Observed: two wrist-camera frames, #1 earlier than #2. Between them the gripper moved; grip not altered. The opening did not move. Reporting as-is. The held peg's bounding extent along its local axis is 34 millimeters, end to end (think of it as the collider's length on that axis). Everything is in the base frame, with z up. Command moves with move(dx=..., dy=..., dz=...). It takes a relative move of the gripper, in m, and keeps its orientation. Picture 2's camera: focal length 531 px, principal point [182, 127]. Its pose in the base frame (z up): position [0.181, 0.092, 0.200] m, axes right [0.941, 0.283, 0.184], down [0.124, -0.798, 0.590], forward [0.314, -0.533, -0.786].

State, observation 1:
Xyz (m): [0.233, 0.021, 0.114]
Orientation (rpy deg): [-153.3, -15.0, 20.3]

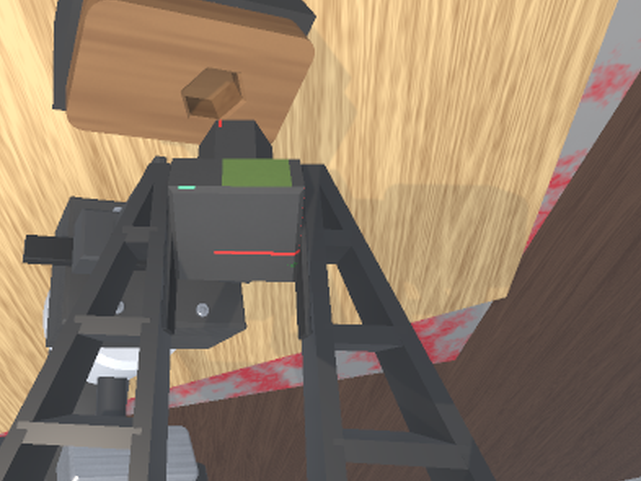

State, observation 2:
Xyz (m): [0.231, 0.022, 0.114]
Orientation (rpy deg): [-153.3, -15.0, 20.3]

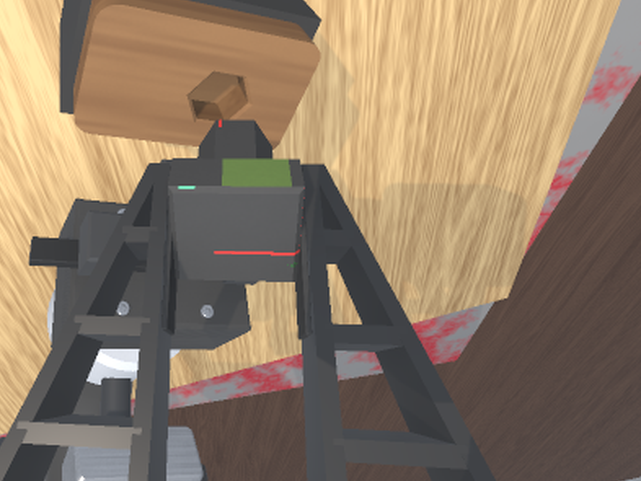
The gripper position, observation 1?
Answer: [0.233, 0.021, 0.114]

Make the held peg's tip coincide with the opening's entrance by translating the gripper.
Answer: move(dx=0.003, dy=-0.002, dz=-0.025)

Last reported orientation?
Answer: [-153.3, -15.0, 20.3]
